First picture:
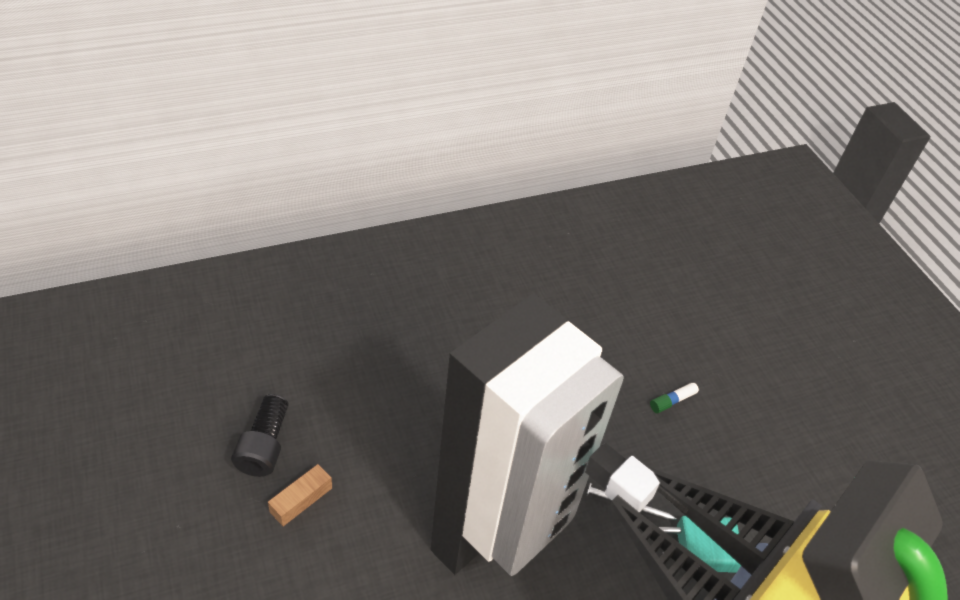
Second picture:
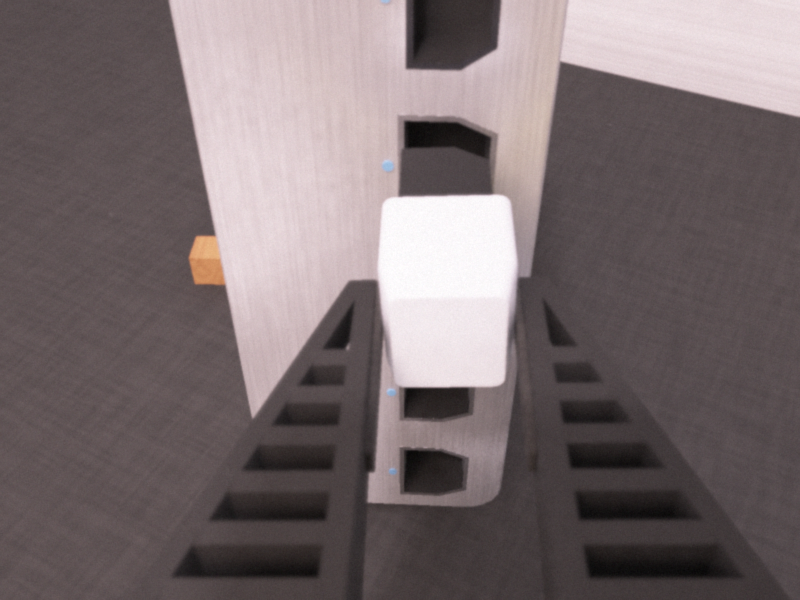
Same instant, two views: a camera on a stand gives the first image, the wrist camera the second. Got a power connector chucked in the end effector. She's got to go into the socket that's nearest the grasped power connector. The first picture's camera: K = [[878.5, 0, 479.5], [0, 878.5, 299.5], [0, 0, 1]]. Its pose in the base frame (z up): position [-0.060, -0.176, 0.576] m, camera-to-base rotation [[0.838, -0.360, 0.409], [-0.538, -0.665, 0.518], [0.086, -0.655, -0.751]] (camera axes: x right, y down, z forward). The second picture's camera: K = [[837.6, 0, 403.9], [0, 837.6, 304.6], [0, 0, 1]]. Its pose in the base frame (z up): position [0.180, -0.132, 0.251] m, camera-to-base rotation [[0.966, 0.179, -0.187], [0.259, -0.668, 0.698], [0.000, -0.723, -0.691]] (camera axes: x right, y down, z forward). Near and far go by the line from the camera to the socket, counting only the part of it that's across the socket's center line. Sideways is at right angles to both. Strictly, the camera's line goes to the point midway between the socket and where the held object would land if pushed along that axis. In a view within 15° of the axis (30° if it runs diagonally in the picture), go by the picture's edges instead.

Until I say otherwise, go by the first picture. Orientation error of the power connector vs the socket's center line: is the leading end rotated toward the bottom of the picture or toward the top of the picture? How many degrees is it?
down, 1 degree
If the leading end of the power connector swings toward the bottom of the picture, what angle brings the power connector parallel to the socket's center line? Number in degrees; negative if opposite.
-1
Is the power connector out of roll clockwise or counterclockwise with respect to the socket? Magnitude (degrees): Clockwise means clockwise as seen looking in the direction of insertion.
counterclockwise, 3 degrees
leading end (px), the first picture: x=595, y=456
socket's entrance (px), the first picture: x=585, y=447
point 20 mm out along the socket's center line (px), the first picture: x=613, y=472
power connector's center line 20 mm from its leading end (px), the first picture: x=624, y=480
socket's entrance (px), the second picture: x=446, y=166
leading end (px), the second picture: x=446, y=190
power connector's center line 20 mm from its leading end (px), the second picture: x=447, y=269
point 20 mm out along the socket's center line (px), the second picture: x=444, y=239
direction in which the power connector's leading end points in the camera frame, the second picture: [0.03, -0.69, 0.72]
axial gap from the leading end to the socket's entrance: 7 mm
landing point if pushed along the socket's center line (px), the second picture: x=446, y=167
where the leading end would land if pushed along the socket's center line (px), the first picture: x=585, y=447
